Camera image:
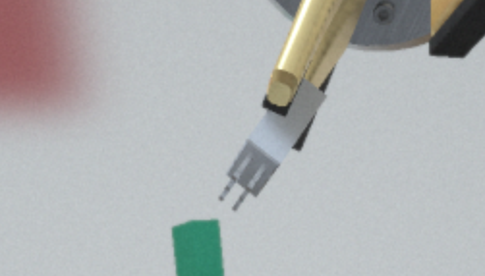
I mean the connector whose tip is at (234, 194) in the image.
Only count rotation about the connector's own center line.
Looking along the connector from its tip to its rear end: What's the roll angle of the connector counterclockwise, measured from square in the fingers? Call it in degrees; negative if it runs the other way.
-11
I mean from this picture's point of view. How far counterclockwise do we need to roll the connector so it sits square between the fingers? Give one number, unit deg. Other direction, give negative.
+11
